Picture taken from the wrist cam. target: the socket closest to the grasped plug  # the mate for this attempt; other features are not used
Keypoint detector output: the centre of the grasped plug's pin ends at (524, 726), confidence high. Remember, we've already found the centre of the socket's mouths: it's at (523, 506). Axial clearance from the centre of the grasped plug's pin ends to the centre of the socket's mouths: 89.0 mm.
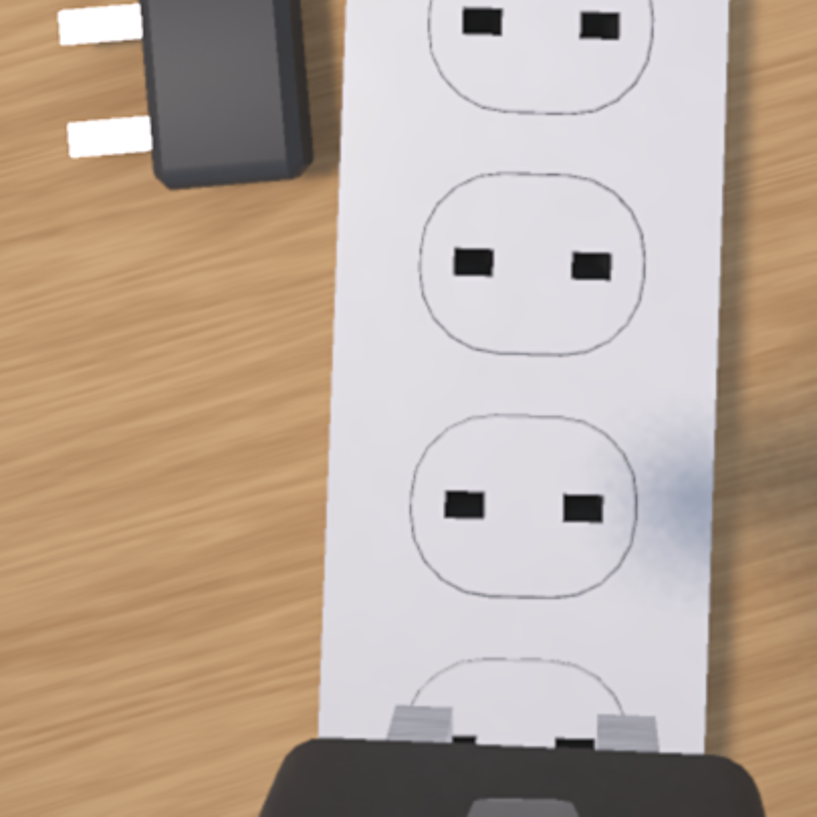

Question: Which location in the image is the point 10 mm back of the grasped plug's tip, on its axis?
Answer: (520, 781)
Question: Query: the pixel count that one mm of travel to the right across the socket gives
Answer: 5.4
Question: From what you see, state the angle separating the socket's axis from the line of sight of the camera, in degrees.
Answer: 19°
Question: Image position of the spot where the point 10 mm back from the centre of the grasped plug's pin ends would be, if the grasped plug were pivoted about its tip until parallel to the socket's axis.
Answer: (526, 779)
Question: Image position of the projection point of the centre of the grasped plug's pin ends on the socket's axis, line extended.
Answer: (540, 790)
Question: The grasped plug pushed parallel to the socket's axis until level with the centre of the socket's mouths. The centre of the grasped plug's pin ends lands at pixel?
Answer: (514, 469)
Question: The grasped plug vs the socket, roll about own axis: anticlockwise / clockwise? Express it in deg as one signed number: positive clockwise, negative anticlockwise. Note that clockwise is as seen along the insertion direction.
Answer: -1
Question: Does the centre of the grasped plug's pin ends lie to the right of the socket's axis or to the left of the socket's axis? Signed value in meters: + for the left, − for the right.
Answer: +0.0014
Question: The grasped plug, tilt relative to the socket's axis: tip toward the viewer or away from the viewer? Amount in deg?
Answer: Toward, 1°
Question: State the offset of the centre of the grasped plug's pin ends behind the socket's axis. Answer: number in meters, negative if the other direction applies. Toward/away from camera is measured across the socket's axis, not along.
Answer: -0.0070
